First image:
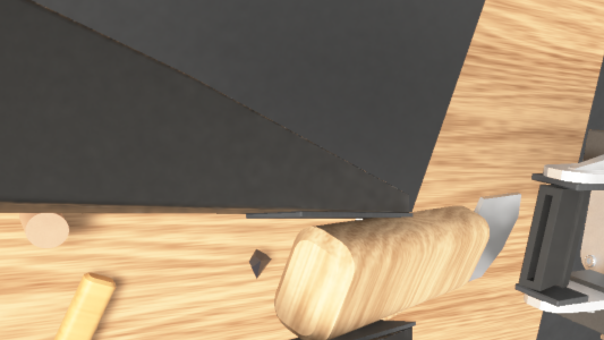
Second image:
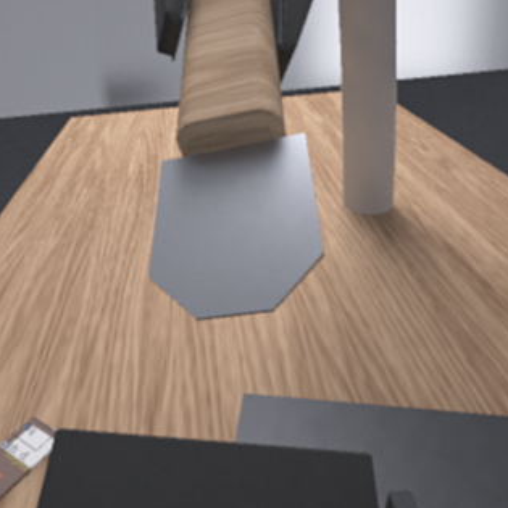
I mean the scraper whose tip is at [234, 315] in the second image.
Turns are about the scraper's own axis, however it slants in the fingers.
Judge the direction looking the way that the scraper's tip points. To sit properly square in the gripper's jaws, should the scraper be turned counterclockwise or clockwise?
counterclockwise

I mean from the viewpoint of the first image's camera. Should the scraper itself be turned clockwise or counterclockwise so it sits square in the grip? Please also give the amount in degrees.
30° counterclockwise

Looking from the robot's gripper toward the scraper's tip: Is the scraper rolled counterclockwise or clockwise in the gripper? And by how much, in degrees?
30° clockwise

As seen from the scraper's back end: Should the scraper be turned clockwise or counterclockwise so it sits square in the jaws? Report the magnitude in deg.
30° counterclockwise
